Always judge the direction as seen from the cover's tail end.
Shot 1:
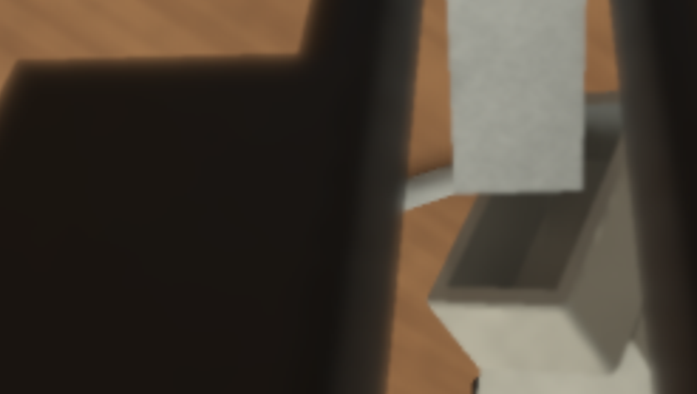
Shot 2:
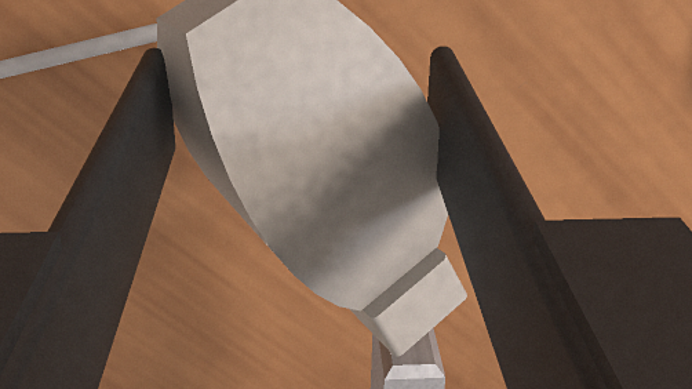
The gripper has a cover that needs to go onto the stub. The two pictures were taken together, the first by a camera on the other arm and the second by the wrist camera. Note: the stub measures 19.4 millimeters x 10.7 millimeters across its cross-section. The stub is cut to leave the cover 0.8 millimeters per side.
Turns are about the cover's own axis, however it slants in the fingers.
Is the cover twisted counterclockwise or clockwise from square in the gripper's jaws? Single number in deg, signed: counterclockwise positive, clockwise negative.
26
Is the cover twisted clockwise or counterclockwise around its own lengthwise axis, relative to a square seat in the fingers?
Counterclockwise
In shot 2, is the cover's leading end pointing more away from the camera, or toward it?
Away
